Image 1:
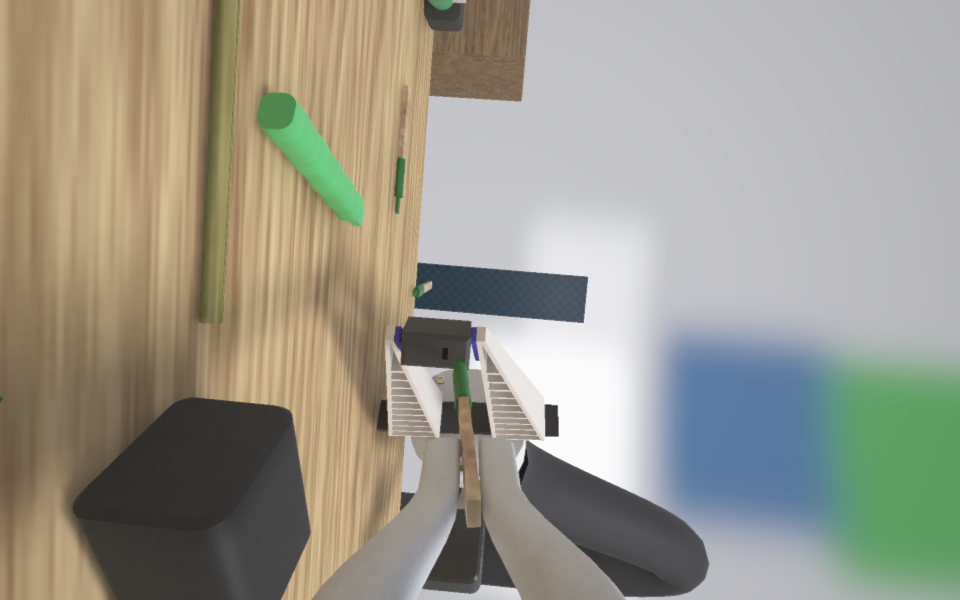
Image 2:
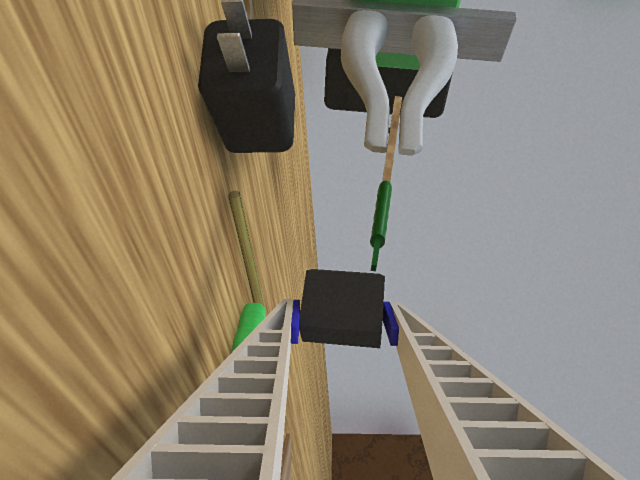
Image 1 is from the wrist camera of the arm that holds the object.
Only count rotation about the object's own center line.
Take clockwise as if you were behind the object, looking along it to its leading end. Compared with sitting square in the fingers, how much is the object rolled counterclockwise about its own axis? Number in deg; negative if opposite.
0.0
